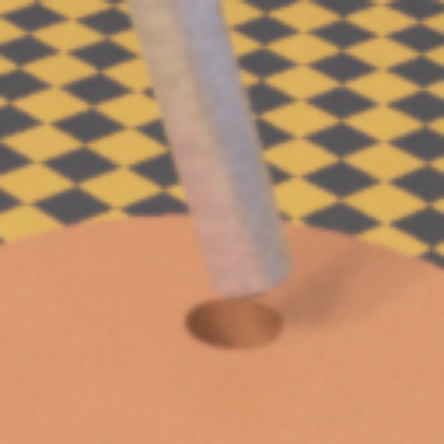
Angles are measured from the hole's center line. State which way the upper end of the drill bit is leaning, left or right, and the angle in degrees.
Left, 17 degrees
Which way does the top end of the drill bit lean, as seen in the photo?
Left
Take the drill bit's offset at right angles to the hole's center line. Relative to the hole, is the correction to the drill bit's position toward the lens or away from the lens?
Away from the lens
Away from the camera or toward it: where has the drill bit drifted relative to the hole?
Toward it
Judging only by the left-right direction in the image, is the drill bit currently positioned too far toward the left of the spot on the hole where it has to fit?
No
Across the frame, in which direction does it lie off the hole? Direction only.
right
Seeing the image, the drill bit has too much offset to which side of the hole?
The right
